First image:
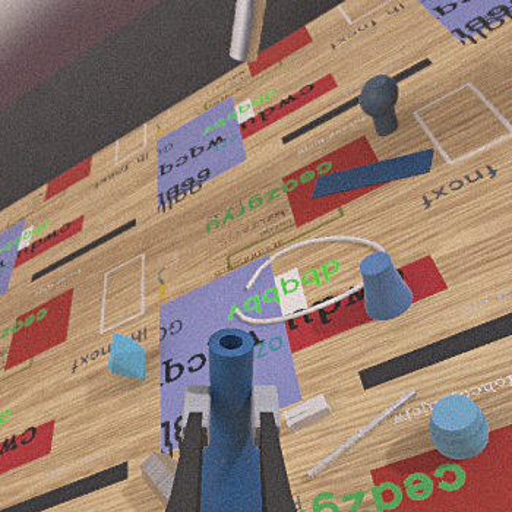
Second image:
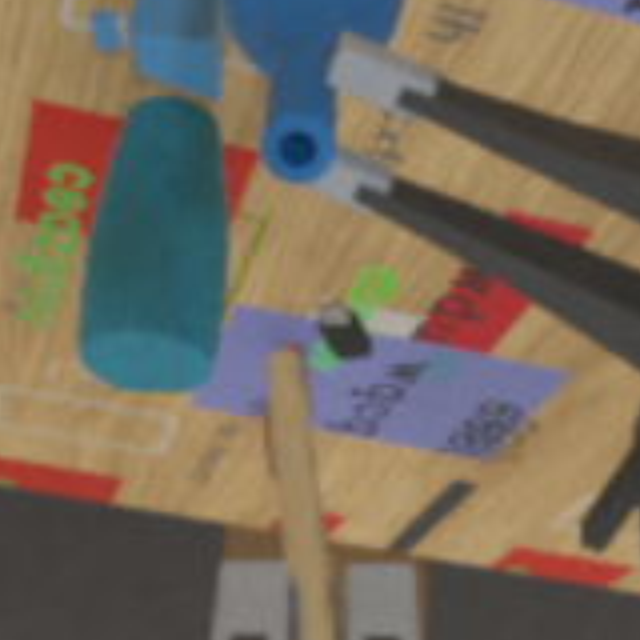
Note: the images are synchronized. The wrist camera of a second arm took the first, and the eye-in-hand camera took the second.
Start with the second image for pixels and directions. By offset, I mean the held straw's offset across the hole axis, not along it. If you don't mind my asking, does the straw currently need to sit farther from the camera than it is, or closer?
farther
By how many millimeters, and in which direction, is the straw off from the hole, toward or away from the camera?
2 mm toward the camera
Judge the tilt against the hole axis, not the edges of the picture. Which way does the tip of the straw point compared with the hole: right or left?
Left
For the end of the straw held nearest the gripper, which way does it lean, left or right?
right
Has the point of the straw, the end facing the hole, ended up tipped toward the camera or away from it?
Away from it
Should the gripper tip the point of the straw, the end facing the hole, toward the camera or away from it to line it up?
Toward the camera
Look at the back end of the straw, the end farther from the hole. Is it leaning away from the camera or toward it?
Toward it
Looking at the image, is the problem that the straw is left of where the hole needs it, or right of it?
It's right of it.
